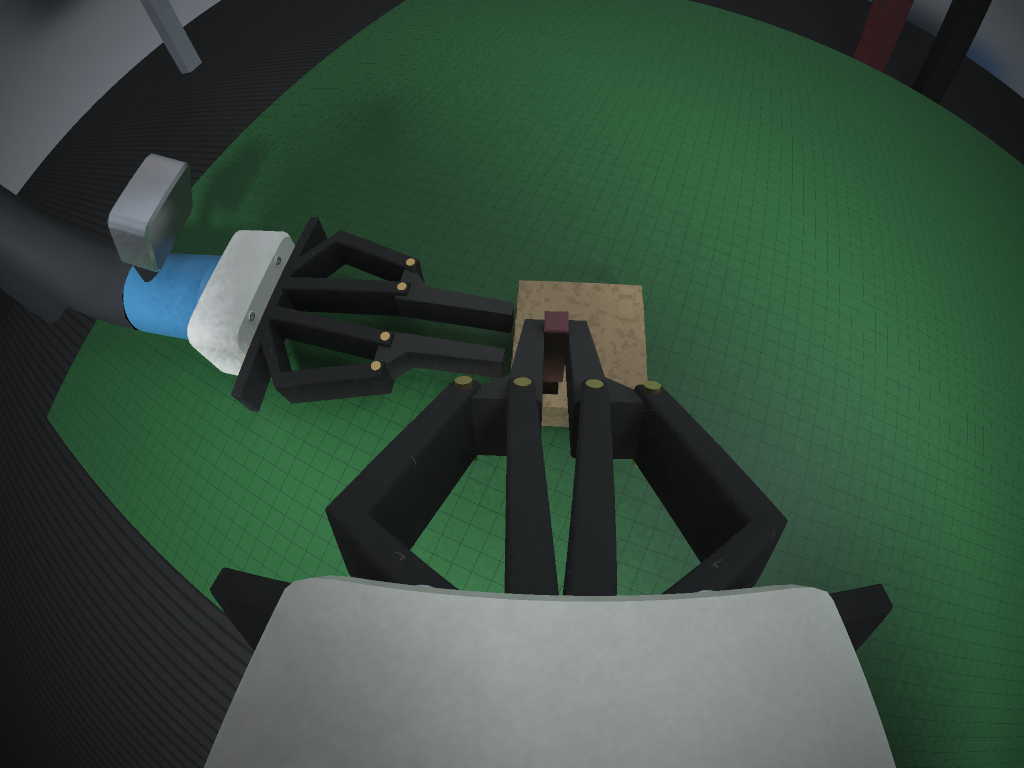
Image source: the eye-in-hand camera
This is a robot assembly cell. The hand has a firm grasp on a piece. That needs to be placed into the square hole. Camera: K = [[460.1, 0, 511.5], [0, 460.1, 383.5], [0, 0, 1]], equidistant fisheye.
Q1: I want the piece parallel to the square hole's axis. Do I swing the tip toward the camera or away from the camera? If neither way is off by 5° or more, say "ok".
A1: ok
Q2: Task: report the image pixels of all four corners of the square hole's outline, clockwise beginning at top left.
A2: (539, 375), (558, 376), (557, 394), (538, 393)
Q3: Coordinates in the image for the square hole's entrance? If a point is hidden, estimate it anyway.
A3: (548, 385)
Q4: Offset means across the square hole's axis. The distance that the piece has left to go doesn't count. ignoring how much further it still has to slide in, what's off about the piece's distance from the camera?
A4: it's too far
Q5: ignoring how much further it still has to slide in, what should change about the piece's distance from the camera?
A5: make it closer
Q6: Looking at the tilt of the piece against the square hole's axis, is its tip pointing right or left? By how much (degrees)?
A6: 1° left
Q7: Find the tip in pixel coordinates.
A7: (553, 373)
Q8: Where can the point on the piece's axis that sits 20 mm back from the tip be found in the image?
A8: (554, 352)
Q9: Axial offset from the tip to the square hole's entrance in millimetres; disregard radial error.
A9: 8 mm
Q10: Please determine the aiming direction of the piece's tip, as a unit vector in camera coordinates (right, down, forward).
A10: [0.06, 0.37, 0.93]
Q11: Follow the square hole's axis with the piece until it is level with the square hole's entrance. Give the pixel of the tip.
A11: (552, 380)
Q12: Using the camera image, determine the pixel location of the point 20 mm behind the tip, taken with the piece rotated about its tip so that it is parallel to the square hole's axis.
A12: (553, 351)
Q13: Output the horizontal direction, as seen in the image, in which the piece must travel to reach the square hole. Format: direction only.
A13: left
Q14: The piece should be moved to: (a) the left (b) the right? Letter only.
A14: a
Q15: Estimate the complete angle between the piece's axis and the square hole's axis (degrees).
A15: 2
